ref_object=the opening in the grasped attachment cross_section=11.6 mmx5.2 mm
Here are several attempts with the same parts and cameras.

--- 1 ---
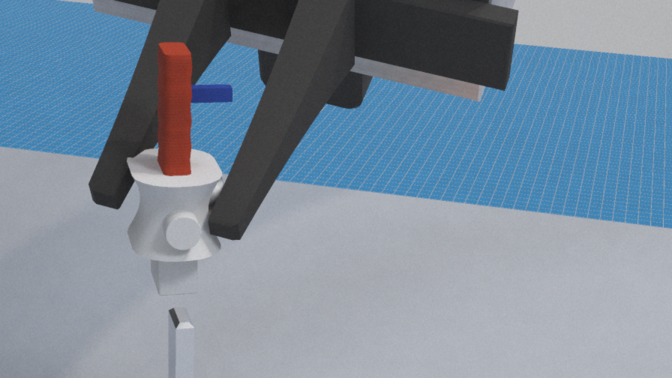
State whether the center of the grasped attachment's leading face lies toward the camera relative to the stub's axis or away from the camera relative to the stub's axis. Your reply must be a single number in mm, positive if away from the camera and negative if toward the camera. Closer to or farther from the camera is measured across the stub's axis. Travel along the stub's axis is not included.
-2.5

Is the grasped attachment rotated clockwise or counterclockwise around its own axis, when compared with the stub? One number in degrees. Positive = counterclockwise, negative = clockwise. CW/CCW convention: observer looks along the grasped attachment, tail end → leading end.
-1

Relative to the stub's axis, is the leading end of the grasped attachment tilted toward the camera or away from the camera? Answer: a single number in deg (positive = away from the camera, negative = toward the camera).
0
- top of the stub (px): (181, 314)
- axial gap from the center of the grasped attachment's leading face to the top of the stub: 9.4 mm

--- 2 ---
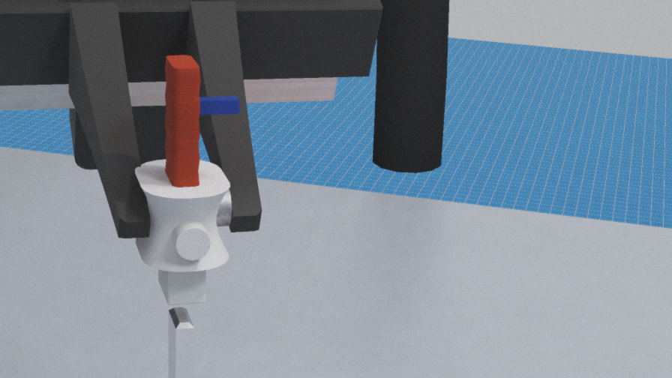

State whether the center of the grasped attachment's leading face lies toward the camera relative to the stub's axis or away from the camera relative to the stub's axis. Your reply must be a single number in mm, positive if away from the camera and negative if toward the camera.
0.1

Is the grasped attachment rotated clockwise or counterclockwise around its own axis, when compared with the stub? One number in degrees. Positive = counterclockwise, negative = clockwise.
0

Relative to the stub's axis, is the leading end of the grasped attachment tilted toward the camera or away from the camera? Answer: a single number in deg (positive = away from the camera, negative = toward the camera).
0
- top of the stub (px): (181, 314)
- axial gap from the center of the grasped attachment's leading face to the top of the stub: 5.9 mm

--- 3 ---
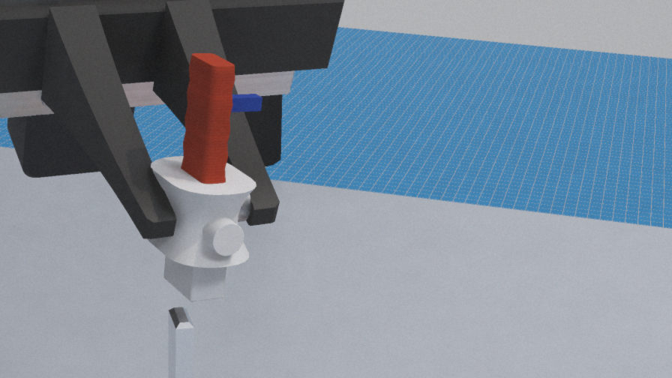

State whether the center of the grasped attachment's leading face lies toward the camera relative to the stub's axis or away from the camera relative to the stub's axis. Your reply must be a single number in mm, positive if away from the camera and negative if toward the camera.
1.7

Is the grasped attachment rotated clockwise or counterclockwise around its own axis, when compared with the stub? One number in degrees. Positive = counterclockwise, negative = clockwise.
15

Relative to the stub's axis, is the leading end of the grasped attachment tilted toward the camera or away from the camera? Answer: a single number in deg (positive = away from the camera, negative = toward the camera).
-1
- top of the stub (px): (181, 314)
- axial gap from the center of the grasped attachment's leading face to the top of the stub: 6.1 mm

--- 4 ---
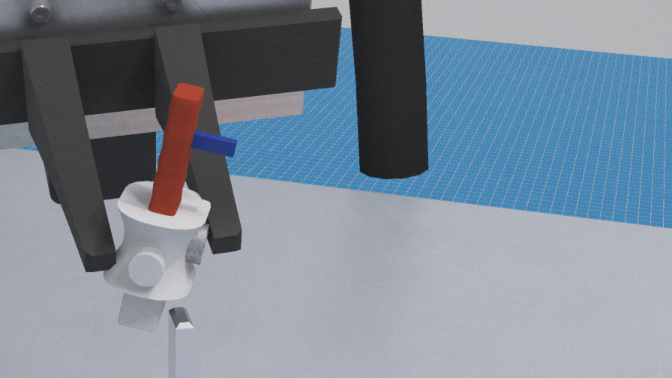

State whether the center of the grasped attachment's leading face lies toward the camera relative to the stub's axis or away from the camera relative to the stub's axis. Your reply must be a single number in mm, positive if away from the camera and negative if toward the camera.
-2.2

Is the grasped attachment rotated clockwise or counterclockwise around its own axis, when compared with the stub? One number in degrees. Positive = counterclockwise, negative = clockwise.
-17
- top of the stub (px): (181, 314)
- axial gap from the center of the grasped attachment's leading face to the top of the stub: 1.0 mm
